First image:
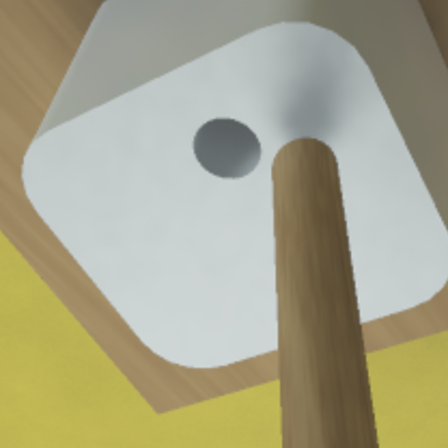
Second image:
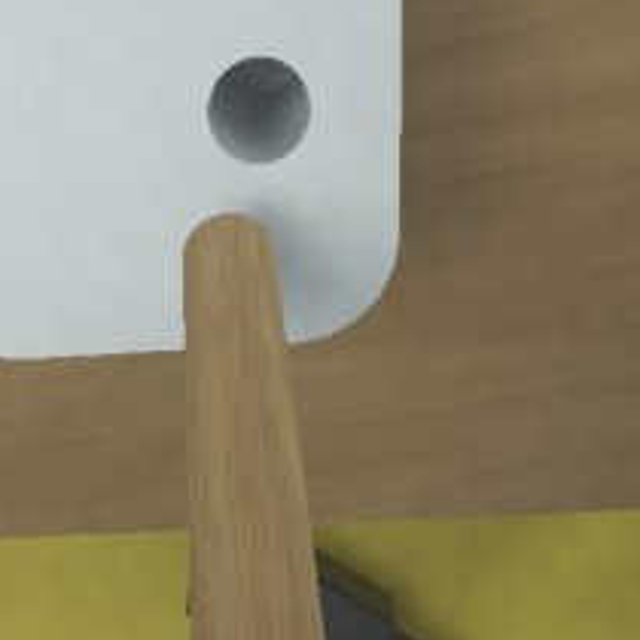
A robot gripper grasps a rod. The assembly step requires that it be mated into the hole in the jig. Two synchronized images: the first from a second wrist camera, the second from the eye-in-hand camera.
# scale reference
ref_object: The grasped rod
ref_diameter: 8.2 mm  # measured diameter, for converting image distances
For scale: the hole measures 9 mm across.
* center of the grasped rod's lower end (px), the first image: (304, 169)
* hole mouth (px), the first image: (227, 149)
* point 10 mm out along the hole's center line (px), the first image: (214, 195)
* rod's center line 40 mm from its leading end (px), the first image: (323, 370)
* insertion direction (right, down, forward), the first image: [0.15, -0.76, 0.63]
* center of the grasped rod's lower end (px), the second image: (228, 256)
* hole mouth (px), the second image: (259, 111)
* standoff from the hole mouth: 6.7 mm
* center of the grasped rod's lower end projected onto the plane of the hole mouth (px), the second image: (230, 235)
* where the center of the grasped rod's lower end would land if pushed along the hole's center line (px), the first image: (310, 138)
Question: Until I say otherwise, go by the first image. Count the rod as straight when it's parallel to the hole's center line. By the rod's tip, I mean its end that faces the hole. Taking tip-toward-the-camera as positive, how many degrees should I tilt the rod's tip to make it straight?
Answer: 9 degrees
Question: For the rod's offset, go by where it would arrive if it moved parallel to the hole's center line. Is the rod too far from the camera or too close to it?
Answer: Too close to the camera, by 4.5 mm.
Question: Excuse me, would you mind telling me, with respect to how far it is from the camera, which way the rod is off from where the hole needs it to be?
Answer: Too near the camera
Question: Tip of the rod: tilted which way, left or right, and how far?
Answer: 7° to the left
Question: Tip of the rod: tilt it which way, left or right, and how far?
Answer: 7° to the right
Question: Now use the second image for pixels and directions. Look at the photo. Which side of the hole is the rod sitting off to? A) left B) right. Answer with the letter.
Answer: A
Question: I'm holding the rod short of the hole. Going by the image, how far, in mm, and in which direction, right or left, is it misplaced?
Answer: 2.2 mm, left
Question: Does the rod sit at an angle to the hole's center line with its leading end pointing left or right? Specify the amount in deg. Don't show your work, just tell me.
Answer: left, 4°
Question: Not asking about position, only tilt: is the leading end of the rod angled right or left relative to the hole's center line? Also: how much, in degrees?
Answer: left, 4°
